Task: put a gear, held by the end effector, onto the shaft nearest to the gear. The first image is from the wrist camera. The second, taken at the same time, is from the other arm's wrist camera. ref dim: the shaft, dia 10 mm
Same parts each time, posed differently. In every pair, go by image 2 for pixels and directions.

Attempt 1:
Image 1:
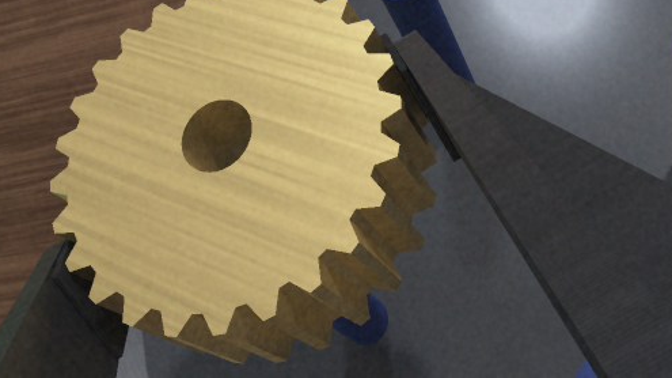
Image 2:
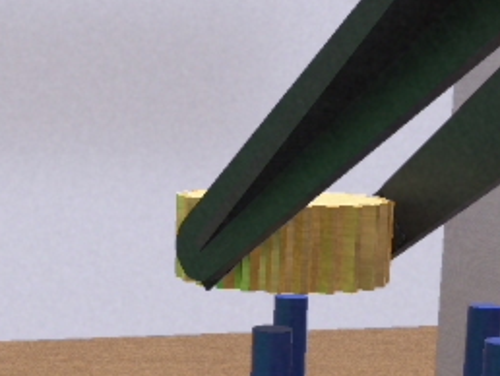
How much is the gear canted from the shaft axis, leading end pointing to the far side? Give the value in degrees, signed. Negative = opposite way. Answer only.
+1
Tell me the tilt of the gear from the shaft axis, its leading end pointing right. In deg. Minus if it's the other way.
0
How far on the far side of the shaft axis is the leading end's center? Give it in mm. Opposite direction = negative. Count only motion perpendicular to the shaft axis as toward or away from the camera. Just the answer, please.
+8.4
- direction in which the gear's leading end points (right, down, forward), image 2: [-0.03, 0.98, 0.20]

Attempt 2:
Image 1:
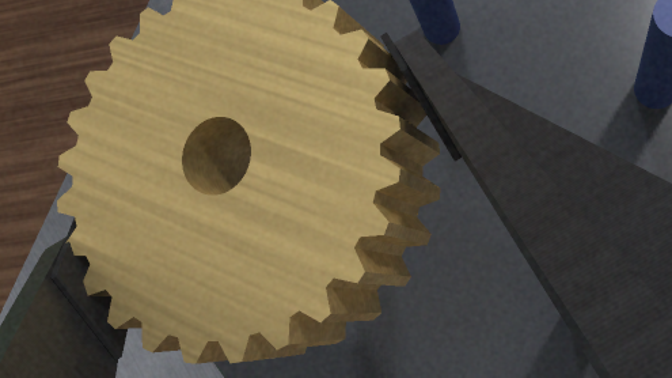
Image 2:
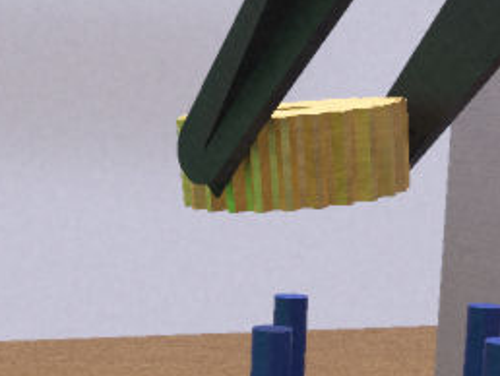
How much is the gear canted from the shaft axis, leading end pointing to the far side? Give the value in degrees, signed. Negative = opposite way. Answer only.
+5
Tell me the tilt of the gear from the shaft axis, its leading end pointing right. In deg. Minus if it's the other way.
+6
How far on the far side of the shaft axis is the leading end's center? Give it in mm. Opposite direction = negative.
-2.0
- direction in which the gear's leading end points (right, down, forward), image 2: [0.09, 0.96, 0.25]

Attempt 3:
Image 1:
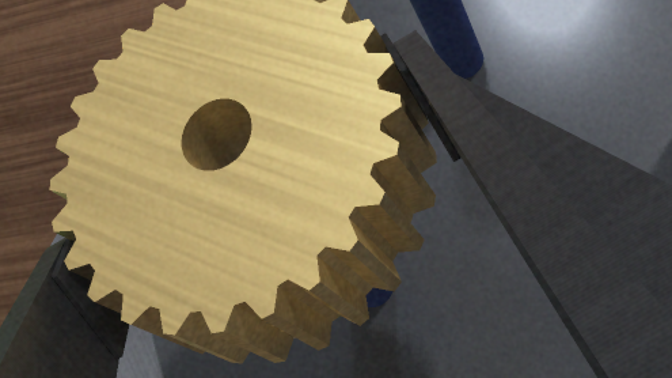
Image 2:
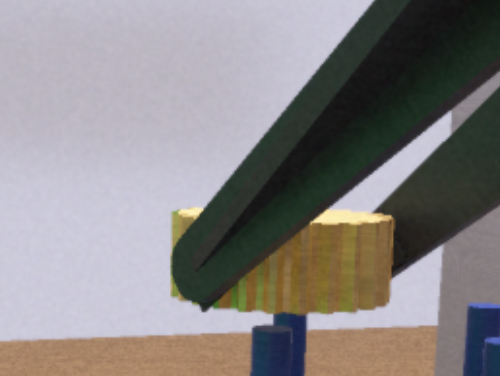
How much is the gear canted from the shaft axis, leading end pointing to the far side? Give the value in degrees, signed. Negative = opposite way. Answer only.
0
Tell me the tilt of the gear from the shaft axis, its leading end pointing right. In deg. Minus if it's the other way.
0
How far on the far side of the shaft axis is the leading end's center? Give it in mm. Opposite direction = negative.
+1.1
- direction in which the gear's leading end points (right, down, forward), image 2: [-0.02, 0.98, 0.18]

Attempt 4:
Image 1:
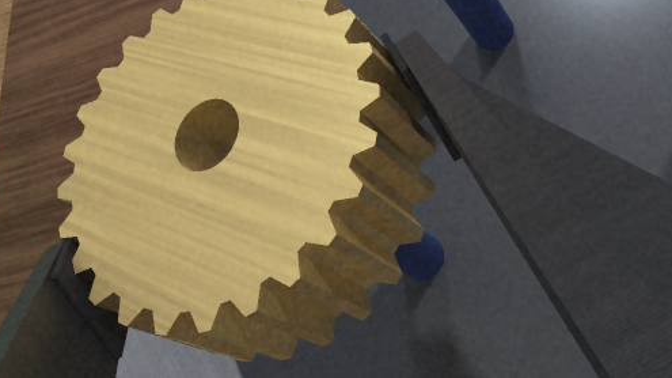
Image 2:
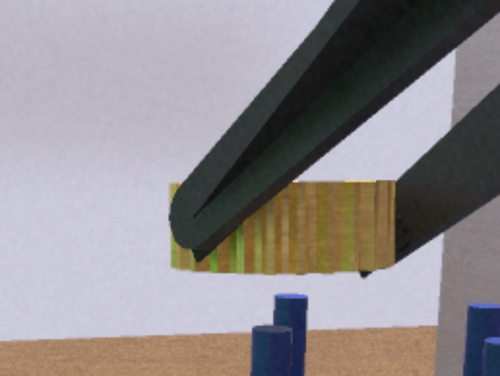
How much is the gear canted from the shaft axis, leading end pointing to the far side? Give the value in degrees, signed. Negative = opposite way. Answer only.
-2
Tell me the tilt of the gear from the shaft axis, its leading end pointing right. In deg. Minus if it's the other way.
+2
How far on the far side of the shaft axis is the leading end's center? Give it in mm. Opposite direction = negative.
-1.7
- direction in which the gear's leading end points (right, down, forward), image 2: [0.01, 0.99, 0.14]

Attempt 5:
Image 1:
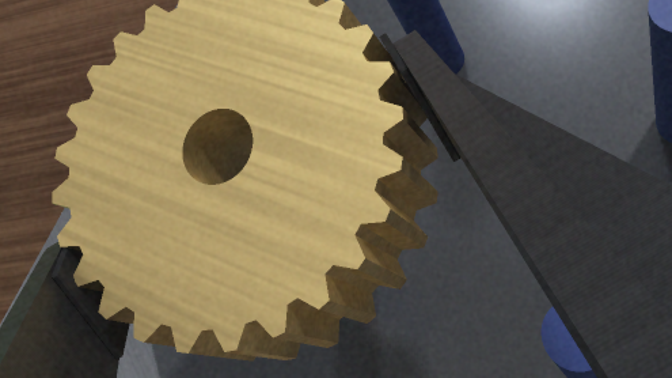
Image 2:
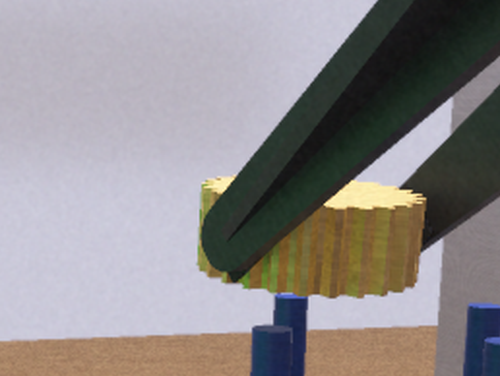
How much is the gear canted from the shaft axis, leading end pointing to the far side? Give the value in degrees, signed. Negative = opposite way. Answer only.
+5
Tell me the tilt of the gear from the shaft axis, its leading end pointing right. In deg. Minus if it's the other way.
-2
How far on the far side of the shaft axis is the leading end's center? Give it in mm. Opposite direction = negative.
+2.4
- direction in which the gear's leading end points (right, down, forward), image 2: [-0.05, 0.96, 0.27]

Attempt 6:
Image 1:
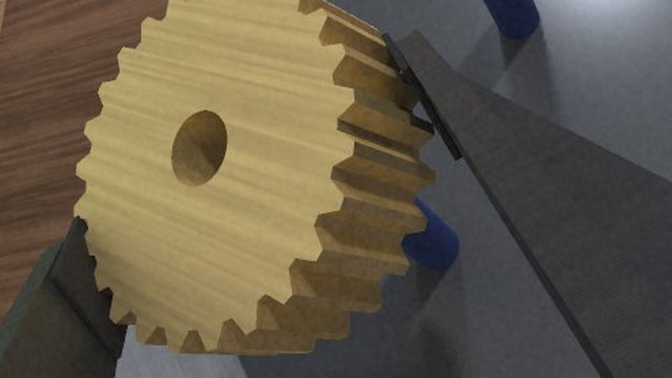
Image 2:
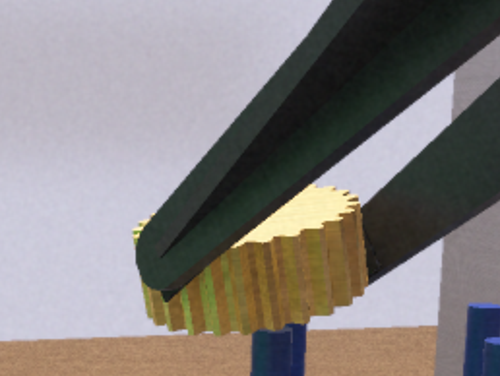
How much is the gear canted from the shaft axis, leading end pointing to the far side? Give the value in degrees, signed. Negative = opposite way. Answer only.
+10
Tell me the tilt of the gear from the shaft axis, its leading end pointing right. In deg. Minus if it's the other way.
+10
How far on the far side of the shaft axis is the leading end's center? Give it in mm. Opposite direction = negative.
-4.6
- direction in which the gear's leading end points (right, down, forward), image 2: [0.15, 0.93, 0.34]
